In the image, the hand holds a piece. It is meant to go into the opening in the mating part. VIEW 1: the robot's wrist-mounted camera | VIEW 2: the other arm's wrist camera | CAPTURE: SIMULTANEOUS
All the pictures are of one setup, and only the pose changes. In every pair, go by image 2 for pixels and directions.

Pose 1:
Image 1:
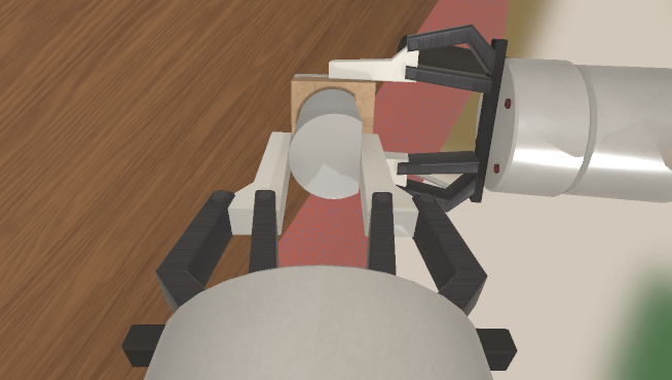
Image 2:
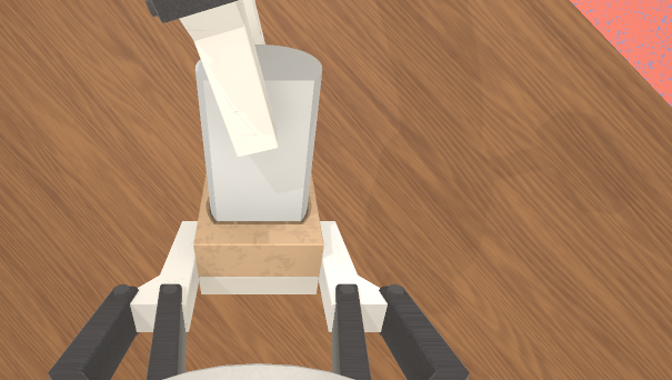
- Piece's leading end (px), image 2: (258, 202)
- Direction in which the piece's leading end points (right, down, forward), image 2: [0.00, 0.74, 0.67]

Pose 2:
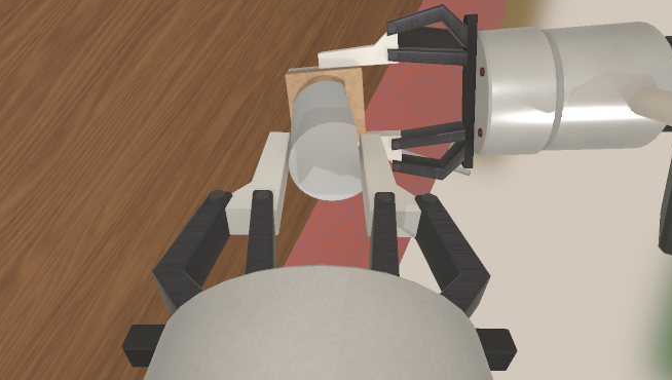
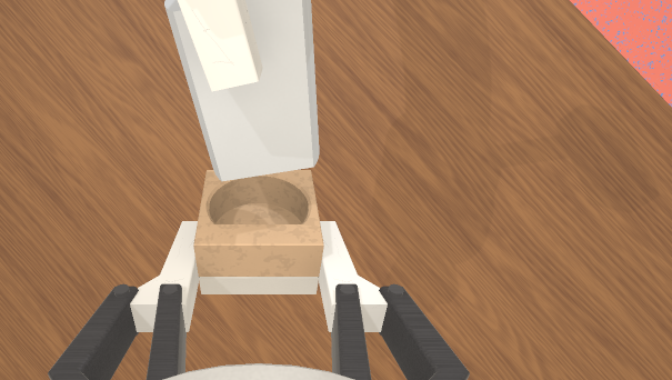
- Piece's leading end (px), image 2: (265, 155)
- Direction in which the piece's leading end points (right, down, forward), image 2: [0.15, 0.70, 0.70]

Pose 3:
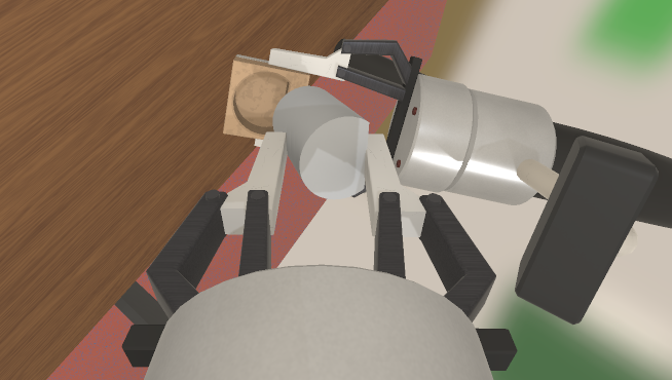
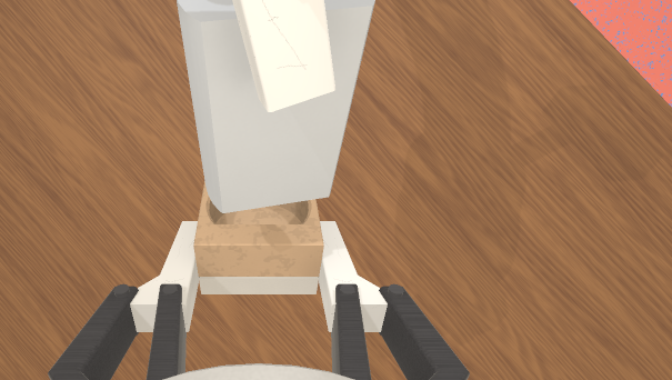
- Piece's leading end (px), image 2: (268, 177)
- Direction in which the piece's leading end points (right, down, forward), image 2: [0.00, 0.60, 0.80]
